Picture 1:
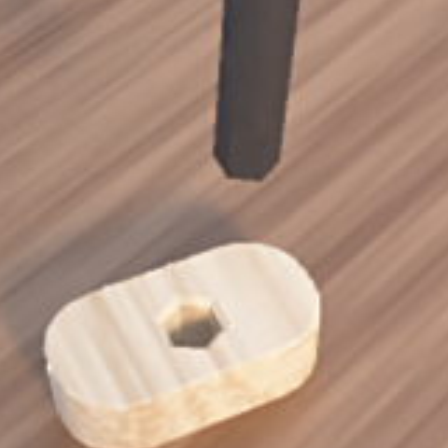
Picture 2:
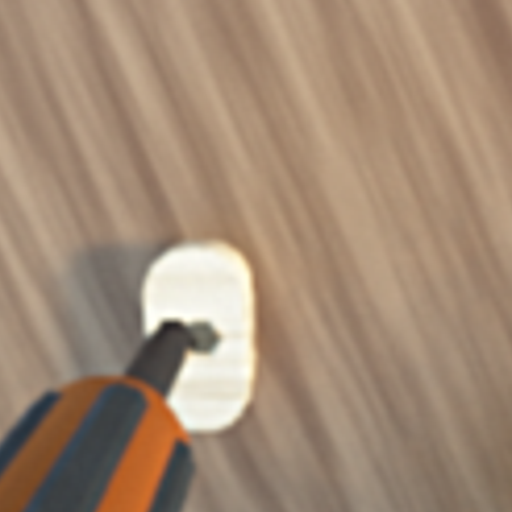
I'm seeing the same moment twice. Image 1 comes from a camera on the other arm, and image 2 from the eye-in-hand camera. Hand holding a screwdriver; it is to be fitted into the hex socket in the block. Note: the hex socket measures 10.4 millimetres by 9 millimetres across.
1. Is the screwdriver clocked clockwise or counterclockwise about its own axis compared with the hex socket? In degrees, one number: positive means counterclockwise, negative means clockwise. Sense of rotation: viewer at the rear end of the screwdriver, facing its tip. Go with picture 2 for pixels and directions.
0
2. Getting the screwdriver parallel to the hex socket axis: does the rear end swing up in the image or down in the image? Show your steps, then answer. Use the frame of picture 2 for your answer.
Tip at (173, 336)
50 mm back along its center line: (138, 400)
If it were straight, that would be at (124, 410)
The difference has a component of 10.3 px up in the image
At about 5.18 px/mm, that's 10.3 / 5.18 = 2.0 mm
Its rear end leans asin(2.0 / 50) = 2° that way, so its tip points down in the image
Answer: down
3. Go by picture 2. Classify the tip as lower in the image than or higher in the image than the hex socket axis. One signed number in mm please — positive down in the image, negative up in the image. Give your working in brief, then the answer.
Tip at (173, 336), hex socket at (199, 338)
Gap along the axis ≈ 32.6 mm
Pushed straight in, it lands at (197, 301)
Its miss has a component of 37.5 px up in the image
Scale that way ≈ 3.89 px/mm
Offset = 37.5 / 3.89 = 9.6 mm
Answer: -9.6
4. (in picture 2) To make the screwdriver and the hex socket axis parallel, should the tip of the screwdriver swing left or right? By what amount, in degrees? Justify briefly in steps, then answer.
Tip at (173, 336)
50 mm back along its center line: (138, 400)
If it were straight, that would be at (124, 410)
The difference has a component of 15.1 px right
At about 5.32 px/mm, that's 15.1 / 5.32 = 2.8 mm
Its rear end leans asin(2.8 / 50) = 3° that way, so its tip points left
Answer: right, 3 degrees
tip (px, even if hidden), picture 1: (246, 161)
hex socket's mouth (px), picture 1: (192, 322)
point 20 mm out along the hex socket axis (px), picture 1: (188, 240)
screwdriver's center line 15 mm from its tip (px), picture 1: (253, 85)
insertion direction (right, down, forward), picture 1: [-0.02, 0.58, 0.81]
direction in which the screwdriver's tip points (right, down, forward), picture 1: [-0.08, 0.55, 0.83]
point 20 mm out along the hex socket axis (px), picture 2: (185, 362)
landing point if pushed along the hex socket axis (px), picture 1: (244, 302)
